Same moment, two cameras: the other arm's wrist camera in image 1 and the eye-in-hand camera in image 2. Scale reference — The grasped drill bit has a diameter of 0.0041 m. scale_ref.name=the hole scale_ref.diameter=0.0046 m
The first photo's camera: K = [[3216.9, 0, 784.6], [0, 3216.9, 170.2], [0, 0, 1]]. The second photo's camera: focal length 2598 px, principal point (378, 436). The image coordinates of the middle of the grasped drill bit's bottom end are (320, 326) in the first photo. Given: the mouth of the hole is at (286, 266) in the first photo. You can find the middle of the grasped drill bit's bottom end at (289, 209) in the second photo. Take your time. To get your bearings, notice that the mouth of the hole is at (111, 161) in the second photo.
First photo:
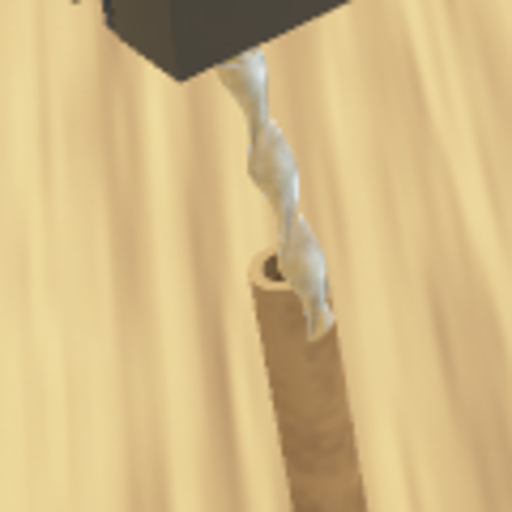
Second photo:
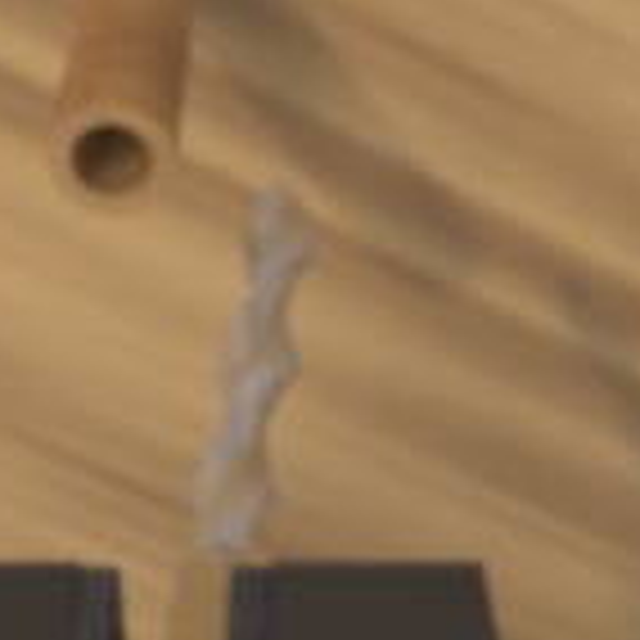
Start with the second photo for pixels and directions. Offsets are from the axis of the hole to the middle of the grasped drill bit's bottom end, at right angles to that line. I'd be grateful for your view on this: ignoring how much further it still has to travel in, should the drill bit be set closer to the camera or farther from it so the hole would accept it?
closer
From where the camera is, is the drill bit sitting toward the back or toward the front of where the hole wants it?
back
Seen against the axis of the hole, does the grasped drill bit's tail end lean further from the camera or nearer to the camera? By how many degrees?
4 degrees further
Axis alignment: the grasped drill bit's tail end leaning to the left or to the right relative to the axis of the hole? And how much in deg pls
4 degrees left
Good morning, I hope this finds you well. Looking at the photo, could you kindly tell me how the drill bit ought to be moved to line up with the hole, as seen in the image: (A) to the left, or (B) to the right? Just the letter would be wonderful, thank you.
A
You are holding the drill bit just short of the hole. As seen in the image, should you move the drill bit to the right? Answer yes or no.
No
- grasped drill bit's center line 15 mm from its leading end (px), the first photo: (279, 192)
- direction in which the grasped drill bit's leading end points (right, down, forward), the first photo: [0.15, 0.80, 0.58]
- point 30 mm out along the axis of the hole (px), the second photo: (57, 498)
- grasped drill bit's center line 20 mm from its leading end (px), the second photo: (246, 444)
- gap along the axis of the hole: 0.3 mm
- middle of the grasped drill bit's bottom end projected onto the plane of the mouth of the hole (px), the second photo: (289, 207)
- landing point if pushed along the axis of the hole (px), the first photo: (321, 329)
